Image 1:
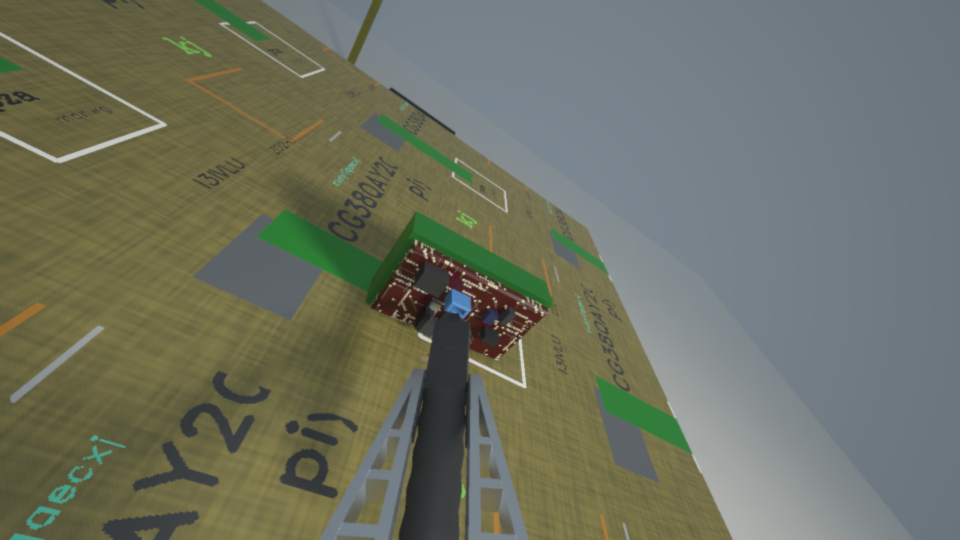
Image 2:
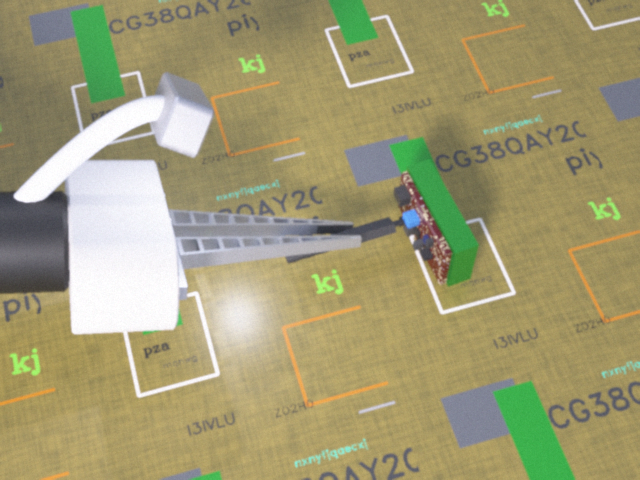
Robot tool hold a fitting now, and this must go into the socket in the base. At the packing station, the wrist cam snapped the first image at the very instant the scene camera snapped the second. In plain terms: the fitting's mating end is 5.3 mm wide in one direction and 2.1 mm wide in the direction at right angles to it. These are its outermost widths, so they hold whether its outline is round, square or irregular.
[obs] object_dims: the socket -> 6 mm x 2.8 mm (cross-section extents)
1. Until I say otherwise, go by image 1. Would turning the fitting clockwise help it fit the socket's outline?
Yes.

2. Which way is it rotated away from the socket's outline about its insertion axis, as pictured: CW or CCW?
CCW

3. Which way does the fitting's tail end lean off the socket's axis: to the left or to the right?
left

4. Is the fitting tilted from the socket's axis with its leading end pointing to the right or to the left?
right

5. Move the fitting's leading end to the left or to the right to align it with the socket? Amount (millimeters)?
right, 1.4 mm

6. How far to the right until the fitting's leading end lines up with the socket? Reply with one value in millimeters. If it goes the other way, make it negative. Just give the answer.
1.4

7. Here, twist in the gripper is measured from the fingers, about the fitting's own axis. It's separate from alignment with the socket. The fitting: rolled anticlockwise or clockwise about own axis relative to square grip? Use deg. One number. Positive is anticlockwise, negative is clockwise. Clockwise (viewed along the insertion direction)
8

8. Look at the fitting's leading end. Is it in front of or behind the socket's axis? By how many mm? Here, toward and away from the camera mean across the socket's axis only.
behind, 0.5 mm
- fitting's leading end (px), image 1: x=454, y=314
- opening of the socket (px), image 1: x=457, y=310
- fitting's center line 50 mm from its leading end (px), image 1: x=440, y=435
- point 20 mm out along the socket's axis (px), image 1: x=458, y=350
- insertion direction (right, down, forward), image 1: [-0.06, -0.61, 0.79]
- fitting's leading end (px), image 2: x=402, y=221
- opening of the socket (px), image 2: x=405, y=220
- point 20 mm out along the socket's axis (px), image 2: x=376, y=230
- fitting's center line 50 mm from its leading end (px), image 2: x=329, y=243
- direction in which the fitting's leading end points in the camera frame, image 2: [0.95, -0.29, 0.11]
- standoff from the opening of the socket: 1.3 mm
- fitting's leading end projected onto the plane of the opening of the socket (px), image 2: x=404, y=220
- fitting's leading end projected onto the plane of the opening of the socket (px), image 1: x=454, y=311

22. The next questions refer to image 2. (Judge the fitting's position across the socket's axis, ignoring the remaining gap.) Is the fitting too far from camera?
Yes

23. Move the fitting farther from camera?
No

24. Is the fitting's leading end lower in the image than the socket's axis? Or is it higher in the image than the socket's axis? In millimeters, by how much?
higher, 0.2 mm

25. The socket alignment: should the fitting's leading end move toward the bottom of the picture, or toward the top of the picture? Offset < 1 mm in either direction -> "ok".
ok
